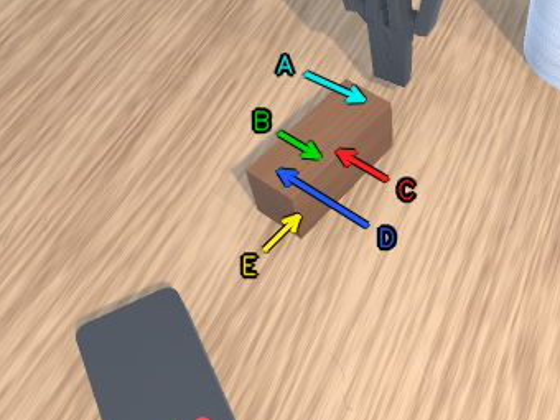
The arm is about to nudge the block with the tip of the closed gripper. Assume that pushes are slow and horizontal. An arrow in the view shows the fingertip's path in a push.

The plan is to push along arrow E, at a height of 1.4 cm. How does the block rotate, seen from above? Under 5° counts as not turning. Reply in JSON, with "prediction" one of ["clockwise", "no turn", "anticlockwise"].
{"prediction": "no turn"}
